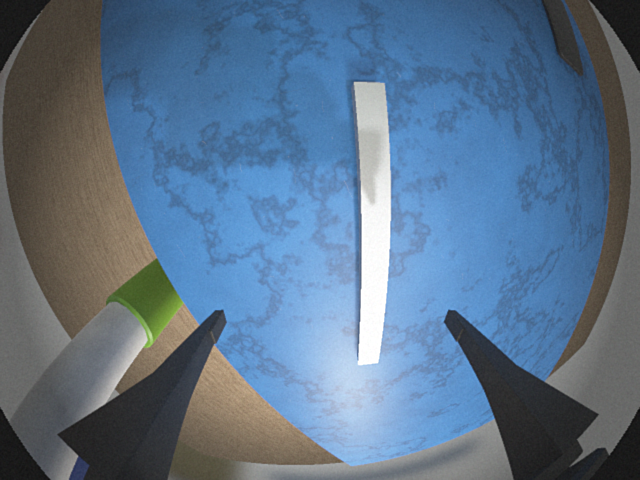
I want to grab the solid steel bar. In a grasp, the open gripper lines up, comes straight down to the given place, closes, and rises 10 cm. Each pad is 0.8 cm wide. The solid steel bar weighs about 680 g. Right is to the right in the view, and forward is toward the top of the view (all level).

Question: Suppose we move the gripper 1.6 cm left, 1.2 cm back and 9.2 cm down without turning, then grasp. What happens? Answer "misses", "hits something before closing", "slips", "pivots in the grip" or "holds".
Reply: hits something before closing

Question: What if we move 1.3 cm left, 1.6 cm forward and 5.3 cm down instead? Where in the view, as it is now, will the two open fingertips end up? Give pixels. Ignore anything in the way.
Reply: (232, 240) and (394, 243)

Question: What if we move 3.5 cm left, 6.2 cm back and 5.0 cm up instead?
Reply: (176, 443) and (371, 467)

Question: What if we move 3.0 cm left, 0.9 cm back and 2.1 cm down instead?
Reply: (196, 300) and (376, 309)

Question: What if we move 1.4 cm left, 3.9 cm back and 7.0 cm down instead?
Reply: (250, 297) and (378, 300)

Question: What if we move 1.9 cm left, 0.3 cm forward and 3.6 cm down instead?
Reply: (216, 270) and (391, 275)

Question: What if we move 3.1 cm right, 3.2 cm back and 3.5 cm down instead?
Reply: (300, 322) and (447, 316)

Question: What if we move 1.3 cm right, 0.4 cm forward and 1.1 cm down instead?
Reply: (256, 296) and (458, 293)

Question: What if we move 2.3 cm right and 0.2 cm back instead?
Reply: (274, 323) and (478, 313)
